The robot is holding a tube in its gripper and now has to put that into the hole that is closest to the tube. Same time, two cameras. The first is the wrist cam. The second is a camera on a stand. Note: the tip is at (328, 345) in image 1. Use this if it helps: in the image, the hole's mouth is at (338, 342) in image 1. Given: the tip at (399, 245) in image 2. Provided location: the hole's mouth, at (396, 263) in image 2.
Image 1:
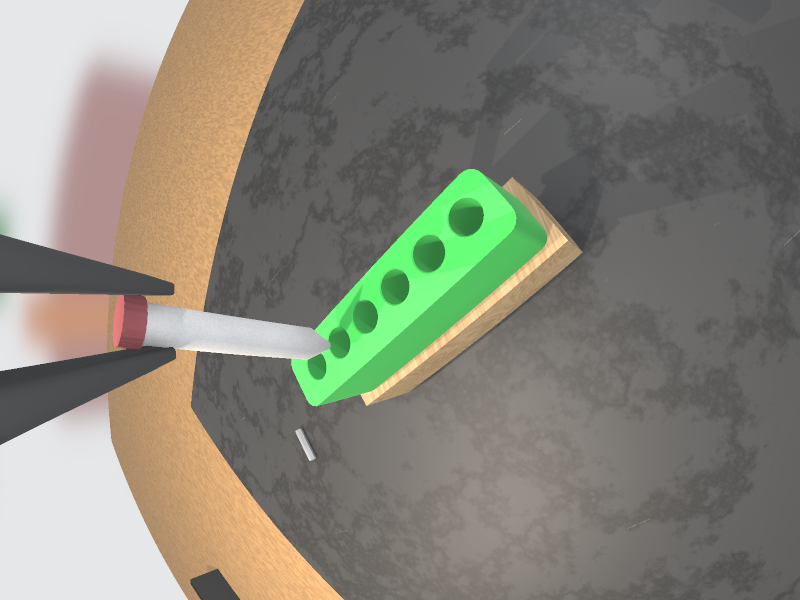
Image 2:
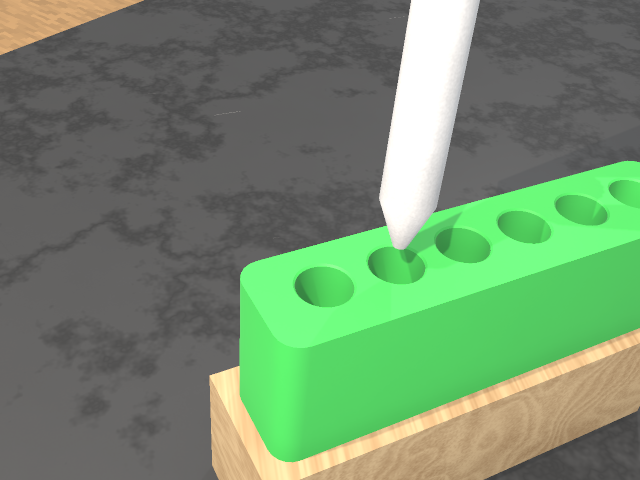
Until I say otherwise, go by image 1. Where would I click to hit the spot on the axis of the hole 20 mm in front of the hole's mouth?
(309, 346)

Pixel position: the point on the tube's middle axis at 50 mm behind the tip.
(243, 336)

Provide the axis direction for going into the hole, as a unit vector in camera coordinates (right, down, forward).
[0.59, 0.00, 0.81]

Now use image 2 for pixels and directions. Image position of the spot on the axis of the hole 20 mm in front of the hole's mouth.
(407, 207)

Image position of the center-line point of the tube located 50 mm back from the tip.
(432, 71)

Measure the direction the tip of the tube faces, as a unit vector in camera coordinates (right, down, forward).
[-0.10, 0.85, 0.52]

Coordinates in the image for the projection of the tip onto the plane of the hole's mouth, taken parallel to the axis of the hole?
(396, 265)

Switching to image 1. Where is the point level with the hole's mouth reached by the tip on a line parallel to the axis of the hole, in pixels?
(338, 344)

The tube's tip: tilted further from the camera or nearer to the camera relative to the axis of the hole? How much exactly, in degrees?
further, 2°

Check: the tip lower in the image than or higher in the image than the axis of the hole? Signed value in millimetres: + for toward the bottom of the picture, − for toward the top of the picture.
1

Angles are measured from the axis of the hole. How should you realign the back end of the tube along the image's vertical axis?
Tilt it down

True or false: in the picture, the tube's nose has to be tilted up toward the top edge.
True
